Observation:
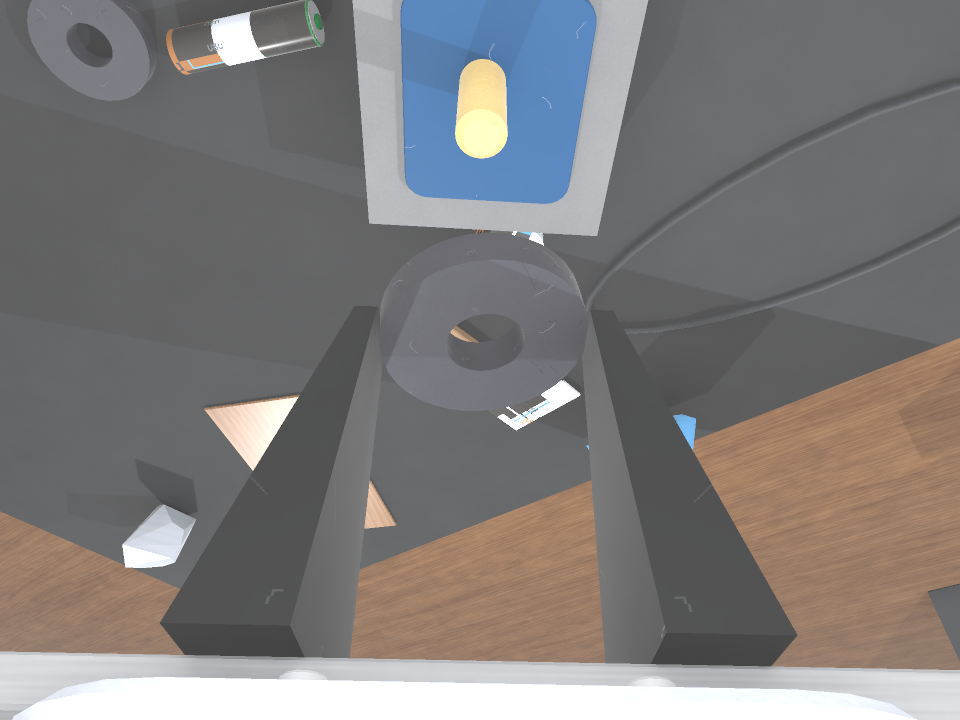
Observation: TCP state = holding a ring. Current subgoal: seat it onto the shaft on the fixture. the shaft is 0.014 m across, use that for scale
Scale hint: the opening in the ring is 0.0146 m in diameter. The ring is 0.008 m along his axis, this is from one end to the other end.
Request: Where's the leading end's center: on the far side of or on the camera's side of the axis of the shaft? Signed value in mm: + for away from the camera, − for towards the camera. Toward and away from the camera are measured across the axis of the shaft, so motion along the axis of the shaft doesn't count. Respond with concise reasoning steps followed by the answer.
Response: Leading end at (480, 315), shaft at (481, 138)
Gap along the axis ≈ 71.1 mm
Pushed straight on, it lands at (484, 134)
Its miss has a component of 3.9 px towards the camera
Scale that way ≈ 3.52 px/mm
Offset = 3.9 / 3.52 = 1.1 mm
=> -1.1
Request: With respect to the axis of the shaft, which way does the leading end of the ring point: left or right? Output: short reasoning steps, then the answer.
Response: Leading end at (480, 315)
10 mm back along its center line: (486, 351)
If it were straight, that would be at (480, 352)
The difference has a component of 6.7 px right
At about 5.51 px/mm, that's 6.7 / 5.51 = 1.2 mm
Its tail end leans asin(1.2 / 10) = 7° that way, so its leading end points left
=> left
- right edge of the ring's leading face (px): (579, 309)
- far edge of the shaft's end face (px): (480, 155)
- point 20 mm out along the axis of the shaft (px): (480, 178)
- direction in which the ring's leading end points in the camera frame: [-0.11, -0.71, 0.69]
